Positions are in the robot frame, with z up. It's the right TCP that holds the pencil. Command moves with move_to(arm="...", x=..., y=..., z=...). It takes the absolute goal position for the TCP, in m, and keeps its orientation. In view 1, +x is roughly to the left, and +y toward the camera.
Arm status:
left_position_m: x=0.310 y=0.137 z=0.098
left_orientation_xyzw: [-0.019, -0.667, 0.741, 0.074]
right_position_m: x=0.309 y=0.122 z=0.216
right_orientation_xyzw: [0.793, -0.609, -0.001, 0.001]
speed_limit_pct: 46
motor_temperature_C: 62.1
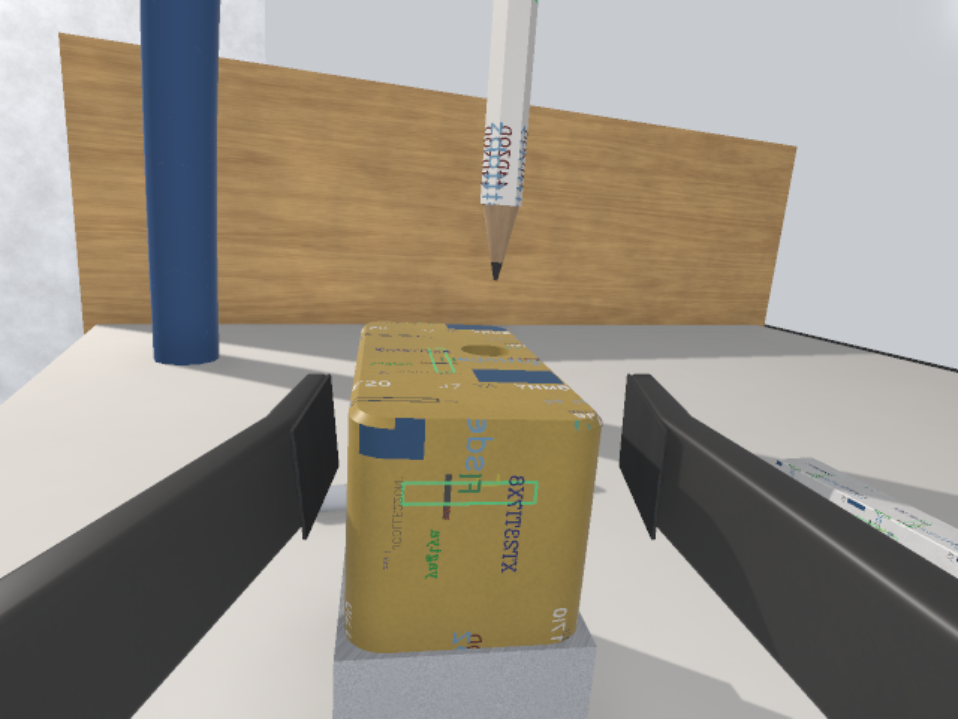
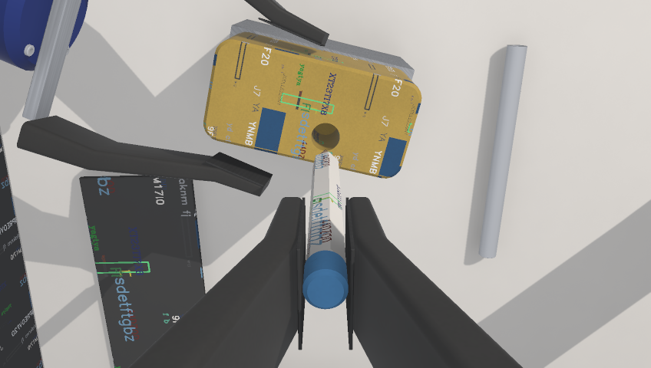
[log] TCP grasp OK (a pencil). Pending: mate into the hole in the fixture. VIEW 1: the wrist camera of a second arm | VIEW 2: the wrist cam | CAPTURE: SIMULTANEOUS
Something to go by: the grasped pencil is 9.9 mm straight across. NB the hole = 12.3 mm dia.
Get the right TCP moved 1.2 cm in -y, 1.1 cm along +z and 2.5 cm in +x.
move_to(arm="right", x=0.334, y=0.110, z=0.227)
